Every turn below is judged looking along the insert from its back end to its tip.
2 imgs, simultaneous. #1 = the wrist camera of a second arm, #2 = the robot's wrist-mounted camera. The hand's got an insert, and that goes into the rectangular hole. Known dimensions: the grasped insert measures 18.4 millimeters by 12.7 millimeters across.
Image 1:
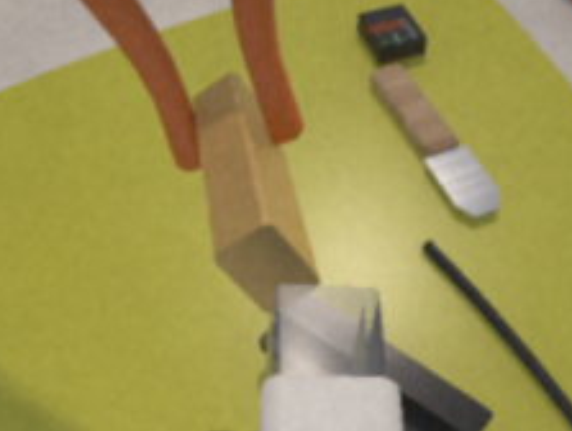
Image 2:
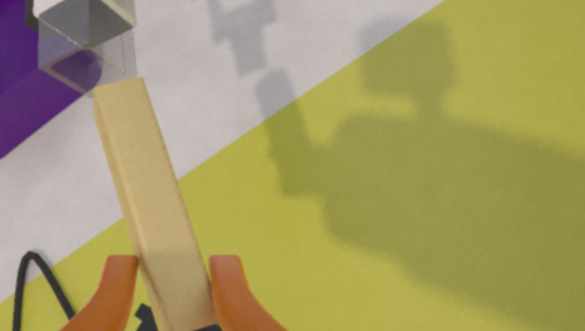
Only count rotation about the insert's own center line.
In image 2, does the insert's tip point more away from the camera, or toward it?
away

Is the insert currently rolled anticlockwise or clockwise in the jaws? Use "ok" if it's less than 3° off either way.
clockwise
